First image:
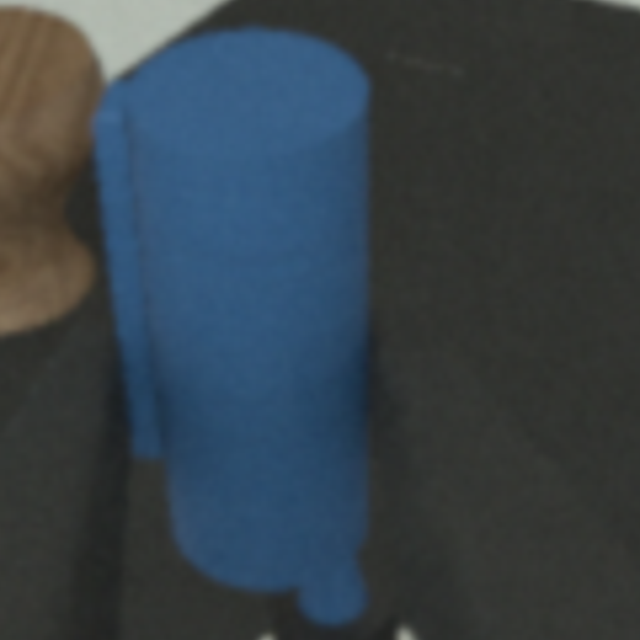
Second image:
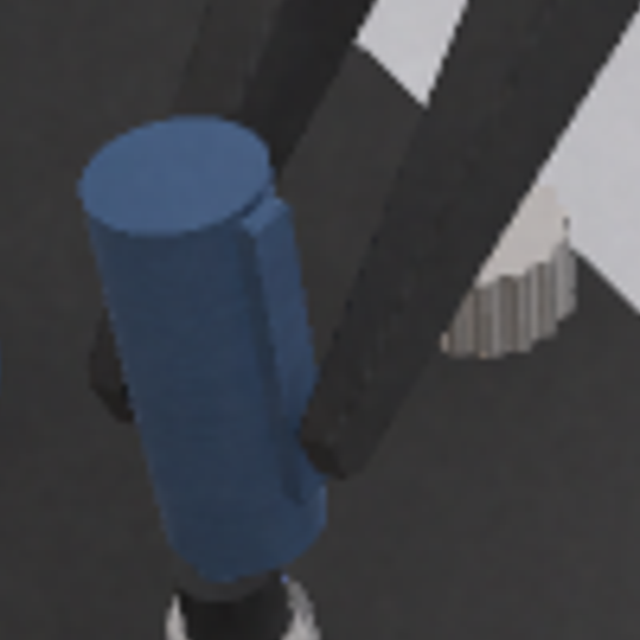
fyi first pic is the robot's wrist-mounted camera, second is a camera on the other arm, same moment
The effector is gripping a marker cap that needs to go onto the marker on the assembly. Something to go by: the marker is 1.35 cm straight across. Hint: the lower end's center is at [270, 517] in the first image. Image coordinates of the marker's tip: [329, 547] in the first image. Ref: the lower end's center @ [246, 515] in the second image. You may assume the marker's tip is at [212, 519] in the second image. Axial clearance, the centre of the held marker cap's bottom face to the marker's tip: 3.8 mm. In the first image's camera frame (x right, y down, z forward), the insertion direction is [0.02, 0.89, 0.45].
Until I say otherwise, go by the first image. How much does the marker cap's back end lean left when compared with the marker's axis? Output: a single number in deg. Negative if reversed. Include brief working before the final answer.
Lower end at [270, 517]
30 mm back along its center line: [255, 266]
If it were straight, that would be at [247, 259]
The difference has a component of 7.5 px right
At about 12.31 px/mm, that's 7.5 / 12.31 = 0.6 mm
Its back end leans asin(0.6 / 30) = 1° that way, so its lower end points left
Answer: -1
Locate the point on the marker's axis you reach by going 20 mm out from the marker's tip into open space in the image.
[320, 389]
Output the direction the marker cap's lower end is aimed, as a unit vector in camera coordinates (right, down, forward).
[0.00, 0.88, 0.48]
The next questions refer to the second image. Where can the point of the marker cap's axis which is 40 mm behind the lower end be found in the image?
[185, 230]
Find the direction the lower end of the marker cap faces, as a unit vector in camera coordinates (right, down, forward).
[0.01, 0.79, 0.61]
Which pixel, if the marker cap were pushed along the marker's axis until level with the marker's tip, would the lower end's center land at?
[251, 537]
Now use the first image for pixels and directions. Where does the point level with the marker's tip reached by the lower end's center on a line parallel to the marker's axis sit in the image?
[273, 545]
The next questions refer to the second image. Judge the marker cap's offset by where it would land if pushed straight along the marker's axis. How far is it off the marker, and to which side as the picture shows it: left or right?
3.7 mm to the right
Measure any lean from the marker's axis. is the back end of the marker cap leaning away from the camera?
yes
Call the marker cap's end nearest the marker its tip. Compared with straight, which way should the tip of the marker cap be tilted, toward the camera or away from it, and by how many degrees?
Away from the camera, 2°
